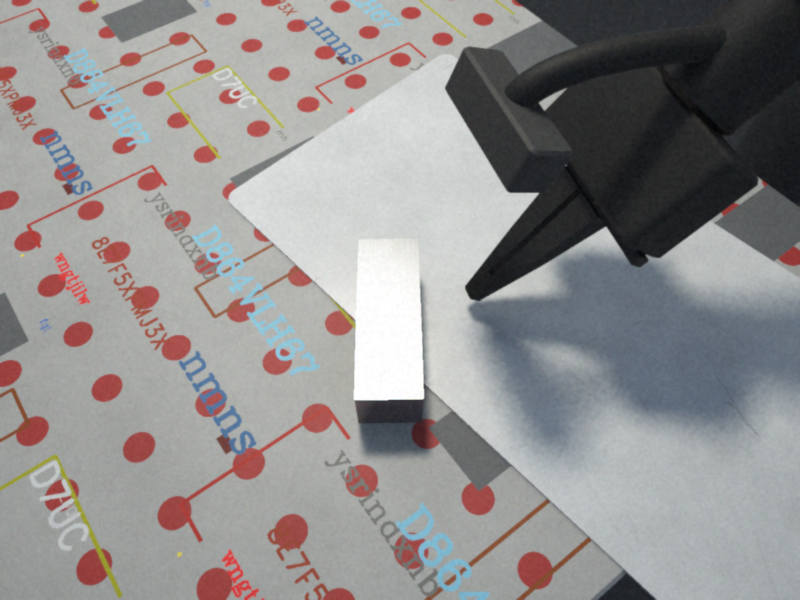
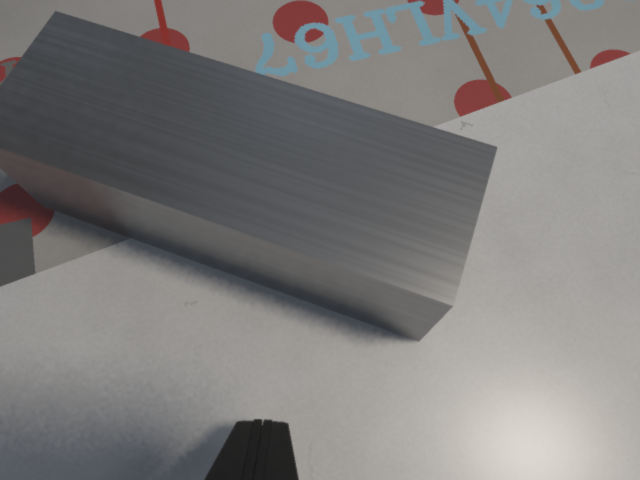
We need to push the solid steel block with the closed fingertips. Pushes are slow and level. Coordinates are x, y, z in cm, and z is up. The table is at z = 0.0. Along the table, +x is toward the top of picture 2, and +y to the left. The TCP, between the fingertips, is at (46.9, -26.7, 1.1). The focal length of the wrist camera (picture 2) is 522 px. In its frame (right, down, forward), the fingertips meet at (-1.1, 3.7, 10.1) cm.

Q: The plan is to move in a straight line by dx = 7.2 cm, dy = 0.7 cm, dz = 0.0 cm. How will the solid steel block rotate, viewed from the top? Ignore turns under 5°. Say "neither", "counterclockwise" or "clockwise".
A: counterclockwise

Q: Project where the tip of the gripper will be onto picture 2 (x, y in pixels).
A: (247, 120)

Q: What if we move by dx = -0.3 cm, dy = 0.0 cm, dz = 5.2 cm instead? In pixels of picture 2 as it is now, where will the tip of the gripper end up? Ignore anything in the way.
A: (215, 448)
